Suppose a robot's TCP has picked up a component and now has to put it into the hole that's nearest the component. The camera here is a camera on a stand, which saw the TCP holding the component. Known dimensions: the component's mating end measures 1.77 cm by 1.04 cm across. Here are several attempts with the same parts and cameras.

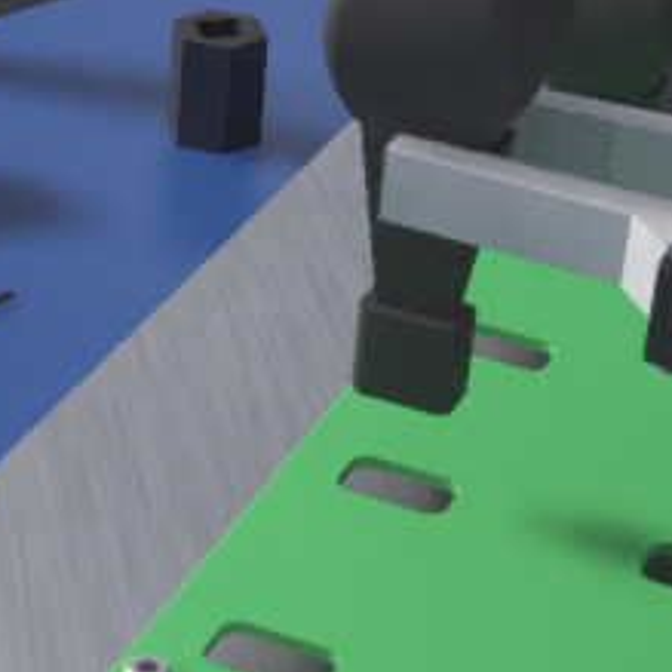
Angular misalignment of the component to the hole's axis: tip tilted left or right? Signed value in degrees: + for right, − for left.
0

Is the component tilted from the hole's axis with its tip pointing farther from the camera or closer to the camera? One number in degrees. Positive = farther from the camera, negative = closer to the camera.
0

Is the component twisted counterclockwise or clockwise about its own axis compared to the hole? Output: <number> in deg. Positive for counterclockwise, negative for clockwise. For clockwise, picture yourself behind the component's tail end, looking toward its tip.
0

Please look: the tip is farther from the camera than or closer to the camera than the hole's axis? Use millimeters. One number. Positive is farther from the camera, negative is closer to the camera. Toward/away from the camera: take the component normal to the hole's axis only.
0

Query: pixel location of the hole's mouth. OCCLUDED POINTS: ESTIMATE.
[398, 484]

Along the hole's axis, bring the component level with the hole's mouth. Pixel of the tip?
[398, 484]

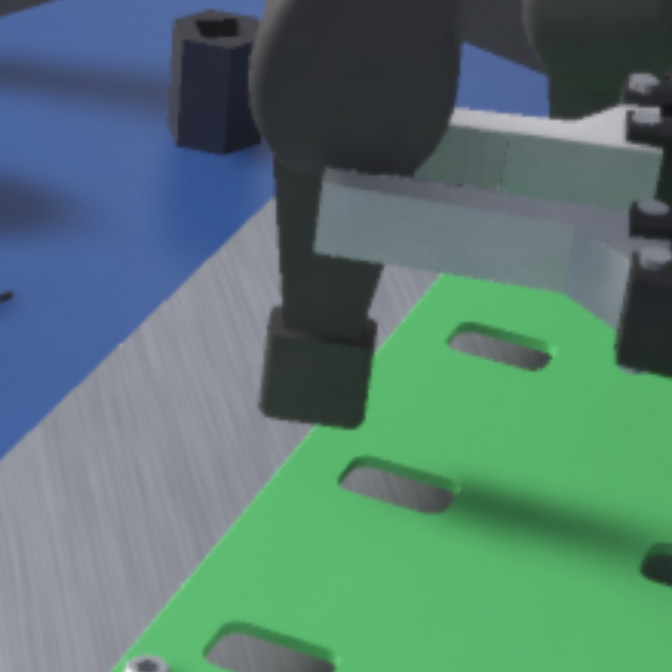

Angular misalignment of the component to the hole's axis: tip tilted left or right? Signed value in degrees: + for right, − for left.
-2

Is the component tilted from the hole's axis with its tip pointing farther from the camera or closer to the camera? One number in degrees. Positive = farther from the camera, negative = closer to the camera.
+1

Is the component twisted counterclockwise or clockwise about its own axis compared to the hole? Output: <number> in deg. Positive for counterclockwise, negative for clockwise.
+18

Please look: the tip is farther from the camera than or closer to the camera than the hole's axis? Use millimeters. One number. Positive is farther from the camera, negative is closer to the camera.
+5

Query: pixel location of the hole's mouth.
[398, 484]

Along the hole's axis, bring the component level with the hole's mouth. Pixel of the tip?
[307, 458]

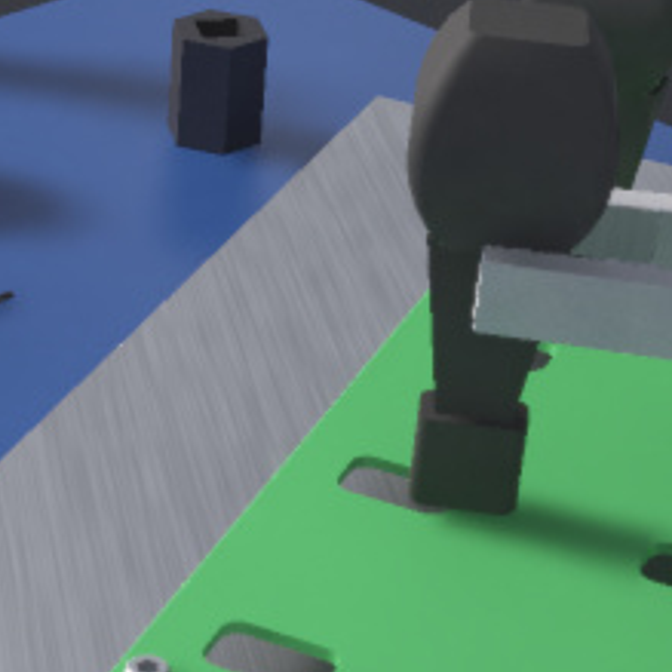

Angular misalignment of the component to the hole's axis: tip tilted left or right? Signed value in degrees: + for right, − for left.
-1

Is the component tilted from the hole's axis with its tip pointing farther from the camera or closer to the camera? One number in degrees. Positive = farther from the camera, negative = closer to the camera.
-3

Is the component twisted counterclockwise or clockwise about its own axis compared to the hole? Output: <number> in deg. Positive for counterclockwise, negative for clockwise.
+18

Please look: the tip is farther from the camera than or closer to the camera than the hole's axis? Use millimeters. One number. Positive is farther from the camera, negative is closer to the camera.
-3

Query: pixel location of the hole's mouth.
[398, 484]

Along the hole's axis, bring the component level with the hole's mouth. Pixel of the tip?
[460, 503]

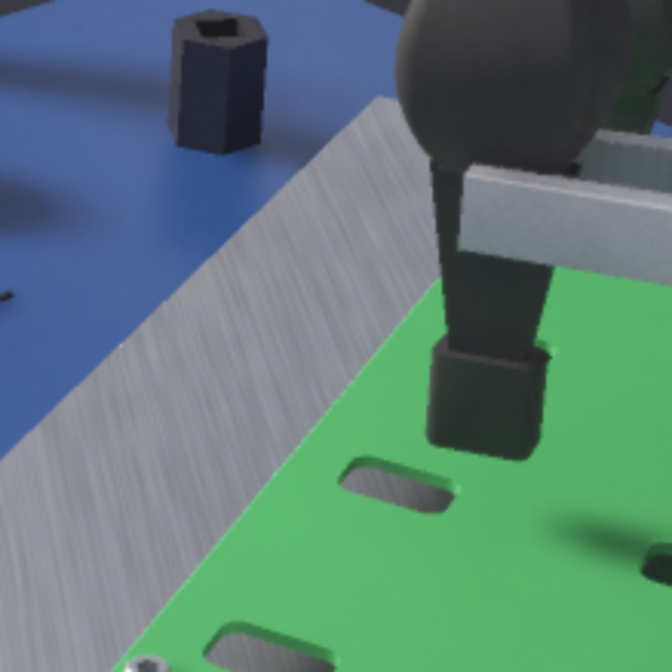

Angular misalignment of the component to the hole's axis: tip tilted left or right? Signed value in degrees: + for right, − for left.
+2

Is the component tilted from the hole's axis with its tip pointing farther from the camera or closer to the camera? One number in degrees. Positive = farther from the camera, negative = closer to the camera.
-8

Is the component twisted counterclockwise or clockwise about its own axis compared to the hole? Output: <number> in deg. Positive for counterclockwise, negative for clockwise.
+4

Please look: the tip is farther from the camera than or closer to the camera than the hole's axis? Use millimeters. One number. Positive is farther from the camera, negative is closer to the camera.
-3

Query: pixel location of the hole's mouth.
[398, 484]

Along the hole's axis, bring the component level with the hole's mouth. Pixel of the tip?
[474, 505]

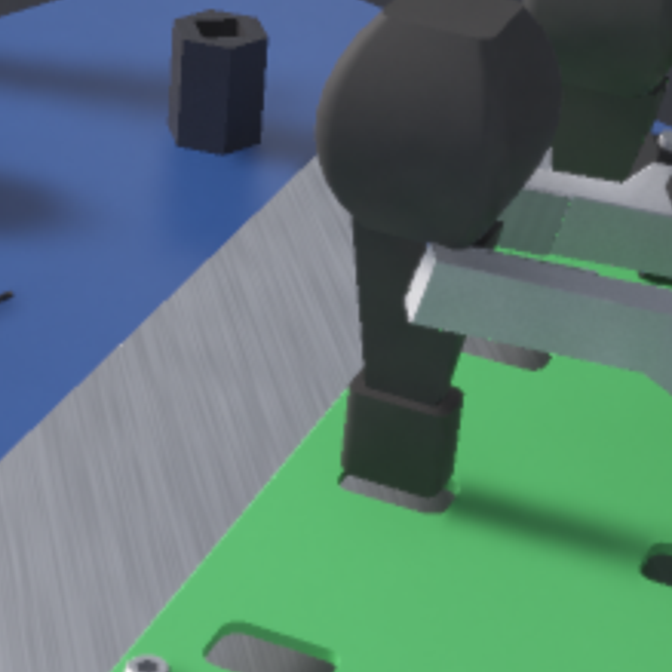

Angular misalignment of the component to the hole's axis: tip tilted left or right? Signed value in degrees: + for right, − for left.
-1

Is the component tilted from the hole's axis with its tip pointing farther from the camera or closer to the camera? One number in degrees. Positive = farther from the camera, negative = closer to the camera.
0

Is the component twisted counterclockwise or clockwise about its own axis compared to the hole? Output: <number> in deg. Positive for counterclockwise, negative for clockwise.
0

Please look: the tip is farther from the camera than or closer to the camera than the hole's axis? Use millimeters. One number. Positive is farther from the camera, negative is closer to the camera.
0

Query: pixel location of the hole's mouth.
[398, 484]

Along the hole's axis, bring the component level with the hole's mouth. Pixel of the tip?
[395, 483]
